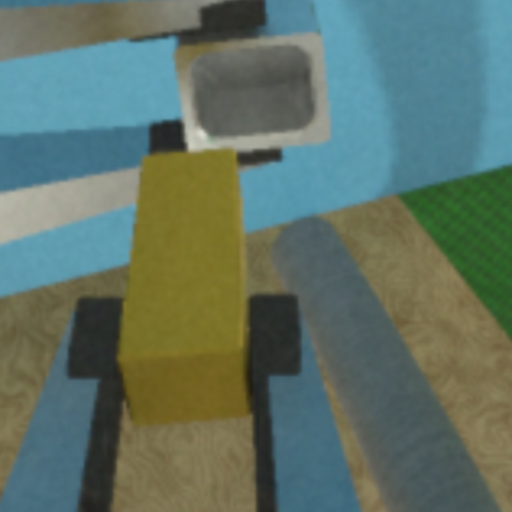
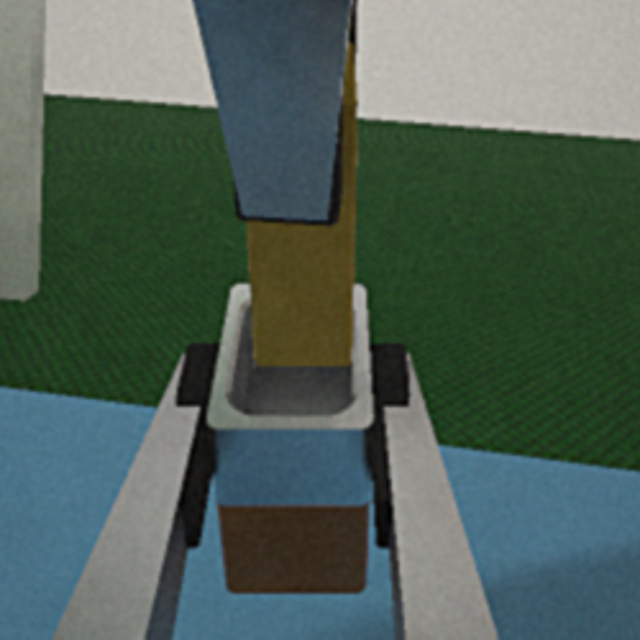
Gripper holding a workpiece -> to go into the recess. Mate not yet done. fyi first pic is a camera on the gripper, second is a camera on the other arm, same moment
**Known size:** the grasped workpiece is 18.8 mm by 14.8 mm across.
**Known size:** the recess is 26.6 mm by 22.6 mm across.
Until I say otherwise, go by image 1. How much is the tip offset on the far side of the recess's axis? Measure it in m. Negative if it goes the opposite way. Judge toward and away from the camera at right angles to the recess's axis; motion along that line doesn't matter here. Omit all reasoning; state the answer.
+0.0044
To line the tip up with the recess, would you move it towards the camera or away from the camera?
Towards
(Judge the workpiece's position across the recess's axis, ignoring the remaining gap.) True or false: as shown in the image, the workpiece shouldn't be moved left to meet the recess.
True
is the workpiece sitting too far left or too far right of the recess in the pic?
too far left
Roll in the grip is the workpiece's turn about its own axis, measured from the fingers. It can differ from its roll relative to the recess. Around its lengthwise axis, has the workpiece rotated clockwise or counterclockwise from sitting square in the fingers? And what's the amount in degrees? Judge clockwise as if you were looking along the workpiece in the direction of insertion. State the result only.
Counterclockwise, 5 degrees
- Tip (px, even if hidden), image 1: [192, 179]
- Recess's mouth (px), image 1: [253, 95]
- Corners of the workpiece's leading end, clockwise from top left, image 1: [144, 156], [232, 147], [240, 202], [154, 210]
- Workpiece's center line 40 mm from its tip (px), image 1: [186, 355]
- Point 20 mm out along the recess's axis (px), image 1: [258, 153]
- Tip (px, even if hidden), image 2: [305, 318]
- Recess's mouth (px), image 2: [294, 347]
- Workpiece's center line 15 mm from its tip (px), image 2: [304, 245]
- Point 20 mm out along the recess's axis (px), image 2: [292, 268]
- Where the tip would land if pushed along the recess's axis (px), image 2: [307, 412]
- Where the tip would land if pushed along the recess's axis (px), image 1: [195, 113]
